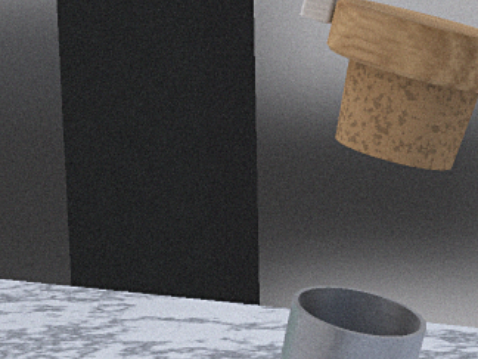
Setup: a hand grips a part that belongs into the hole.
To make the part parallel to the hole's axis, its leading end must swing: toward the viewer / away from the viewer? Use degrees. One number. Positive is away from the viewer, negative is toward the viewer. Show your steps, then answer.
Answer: If it were straight, the part would be seen about 78° from end-on
It's seen about 81° from end-on
Its back end leans 81 - 78 = 3° away from the viewer, so its leading end points toward the viewer
Answer: 3
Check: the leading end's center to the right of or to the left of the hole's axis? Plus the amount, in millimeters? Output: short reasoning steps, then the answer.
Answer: Leading end at (393, 152), hole at (359, 311)
Gap along the axis ≈ 42.5 mm
Pushed straight in, it lands at (356, 307)
Its miss has a component of 3.6 px to the left
Scale that way ≈ 3.77 px/mm
Offset = 3.6 / 3.77 = 1.0 mm
Answer: 1.0 mm left
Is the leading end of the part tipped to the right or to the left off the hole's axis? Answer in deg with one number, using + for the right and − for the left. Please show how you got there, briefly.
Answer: Leading end at (393, 152)
30 mm back along its center line: (426, 33)
If it were straight, that would be at (421, 32)
The difference has a component of 4.8 px to the right
At about 4.08 px/mm, that's 4.8 / 4.08 = 1.2 mm
Its back end leans asin(1.2 / 30) = 2° that way, so its leading end points to the left
Answer: -2
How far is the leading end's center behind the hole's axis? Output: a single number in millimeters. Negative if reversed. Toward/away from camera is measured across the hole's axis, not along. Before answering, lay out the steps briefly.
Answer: Leading end at (393, 152), hole at (359, 311)
Gap along the axis ≈ 42.5 mm
Pushed straight in, it lands at (356, 307)
Its miss has a component of 3.0 px away from the viewer
Scale that way ≈ 1.21 px/mm
Offset = 3.0 / 1.21 = 2.5 mm
Answer: 2.5
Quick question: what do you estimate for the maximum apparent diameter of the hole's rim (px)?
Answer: 126
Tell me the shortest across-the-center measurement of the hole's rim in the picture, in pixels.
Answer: 41
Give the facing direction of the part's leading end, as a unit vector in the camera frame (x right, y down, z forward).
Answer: [-0.23, 0.91, 0.36]
